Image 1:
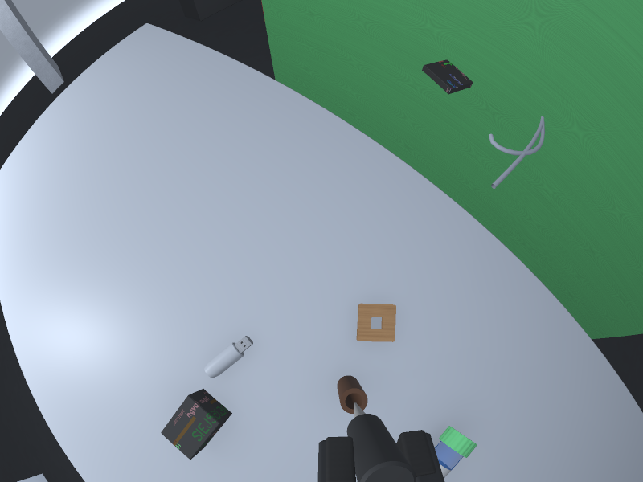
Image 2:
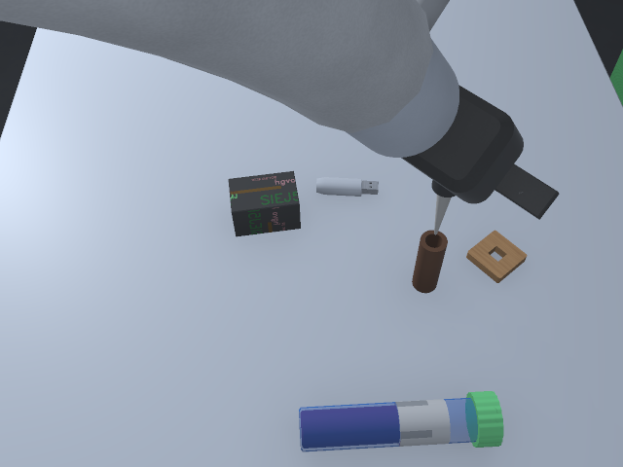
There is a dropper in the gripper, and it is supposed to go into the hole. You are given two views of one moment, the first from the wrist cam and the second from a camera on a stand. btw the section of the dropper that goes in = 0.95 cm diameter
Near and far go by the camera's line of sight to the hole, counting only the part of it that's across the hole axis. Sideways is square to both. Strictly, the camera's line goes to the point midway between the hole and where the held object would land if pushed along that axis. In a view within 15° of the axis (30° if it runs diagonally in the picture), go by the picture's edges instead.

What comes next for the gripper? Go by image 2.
It's lined up and straight, so push it straight in.
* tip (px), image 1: [355, 404]
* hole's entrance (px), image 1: [354, 401]
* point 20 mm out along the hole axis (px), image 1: [357, 410]
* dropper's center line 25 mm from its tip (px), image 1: [360, 417]
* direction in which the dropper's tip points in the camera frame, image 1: [0.00, 0.31, 0.95]
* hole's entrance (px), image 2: [433, 240]
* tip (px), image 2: [435, 233]
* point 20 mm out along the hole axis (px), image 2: [438, 221]
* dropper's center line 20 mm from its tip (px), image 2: [440, 213]
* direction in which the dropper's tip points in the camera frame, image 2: [0.02, 0.59, 0.81]
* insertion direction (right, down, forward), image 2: [0.02, 0.59, 0.81]
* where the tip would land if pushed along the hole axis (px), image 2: [433, 240]
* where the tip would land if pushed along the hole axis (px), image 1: [354, 401]
